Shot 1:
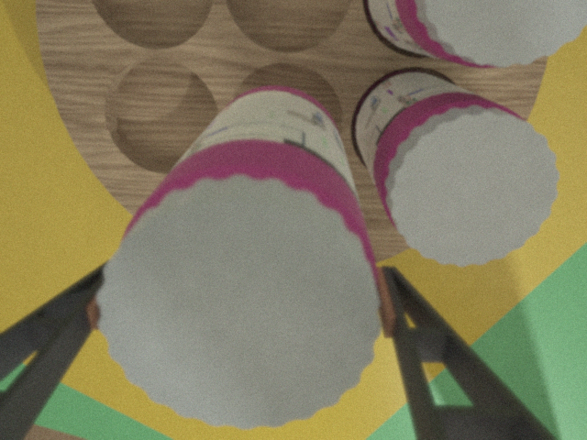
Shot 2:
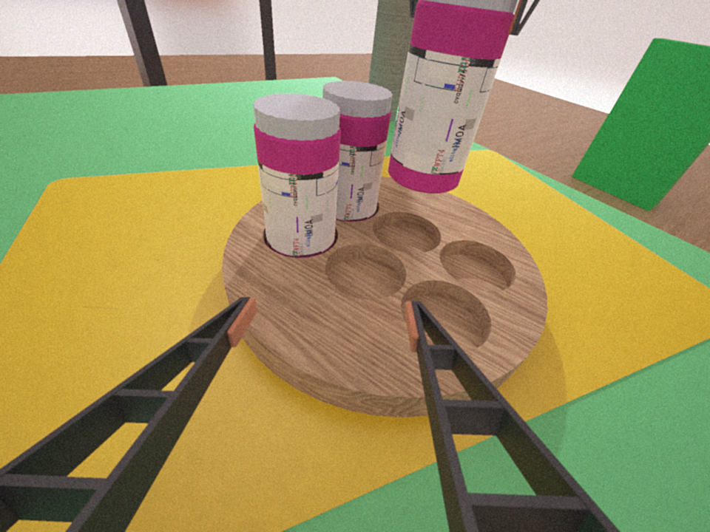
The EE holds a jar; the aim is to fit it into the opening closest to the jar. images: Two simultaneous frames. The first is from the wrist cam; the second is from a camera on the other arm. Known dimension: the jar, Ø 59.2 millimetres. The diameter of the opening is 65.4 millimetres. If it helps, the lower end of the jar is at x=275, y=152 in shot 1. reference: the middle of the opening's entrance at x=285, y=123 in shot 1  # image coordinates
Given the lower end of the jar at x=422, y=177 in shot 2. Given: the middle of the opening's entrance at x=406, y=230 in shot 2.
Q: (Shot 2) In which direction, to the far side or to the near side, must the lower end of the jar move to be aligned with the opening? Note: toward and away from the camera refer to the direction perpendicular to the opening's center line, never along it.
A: near side
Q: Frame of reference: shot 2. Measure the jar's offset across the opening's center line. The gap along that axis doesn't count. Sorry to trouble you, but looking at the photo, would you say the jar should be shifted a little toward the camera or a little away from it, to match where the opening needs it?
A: toward
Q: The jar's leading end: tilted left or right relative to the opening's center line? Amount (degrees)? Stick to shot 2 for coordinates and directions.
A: right, 0.1°
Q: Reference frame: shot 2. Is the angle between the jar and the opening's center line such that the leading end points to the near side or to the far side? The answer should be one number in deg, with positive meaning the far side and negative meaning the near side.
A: -1.1
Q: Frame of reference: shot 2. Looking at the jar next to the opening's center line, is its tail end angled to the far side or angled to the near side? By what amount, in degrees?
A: far side, 1.1°
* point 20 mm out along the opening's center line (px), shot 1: x=283, y=131
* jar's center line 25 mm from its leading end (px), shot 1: x=271, y=170
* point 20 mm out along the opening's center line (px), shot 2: x=411, y=213
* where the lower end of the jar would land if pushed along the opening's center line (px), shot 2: x=409, y=230
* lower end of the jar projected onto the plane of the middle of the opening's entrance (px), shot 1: x=282, y=126
